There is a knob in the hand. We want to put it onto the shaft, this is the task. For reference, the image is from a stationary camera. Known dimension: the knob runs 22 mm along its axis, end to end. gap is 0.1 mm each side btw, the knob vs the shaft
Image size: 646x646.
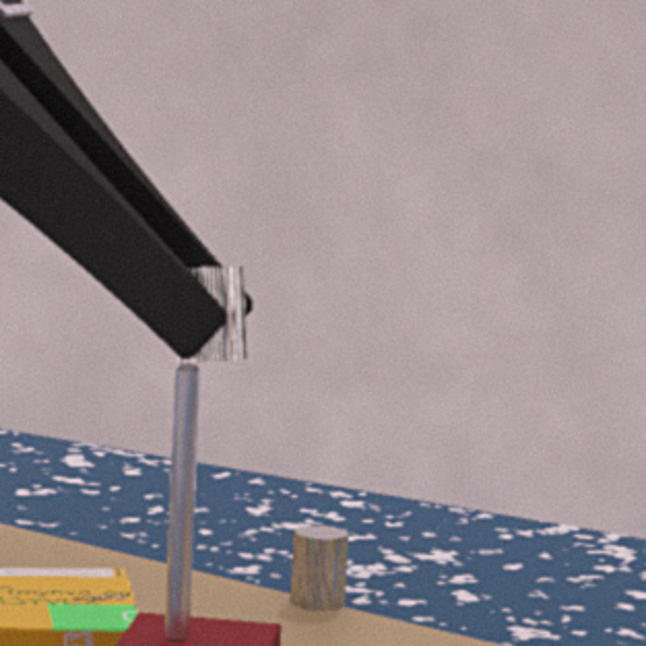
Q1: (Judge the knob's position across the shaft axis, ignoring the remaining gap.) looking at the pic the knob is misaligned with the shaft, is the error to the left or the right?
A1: to the right

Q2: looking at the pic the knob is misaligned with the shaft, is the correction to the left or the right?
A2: to the left

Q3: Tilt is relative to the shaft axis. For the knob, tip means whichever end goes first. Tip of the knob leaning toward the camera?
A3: Yes

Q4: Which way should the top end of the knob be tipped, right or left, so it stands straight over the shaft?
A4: It should be tipped right.
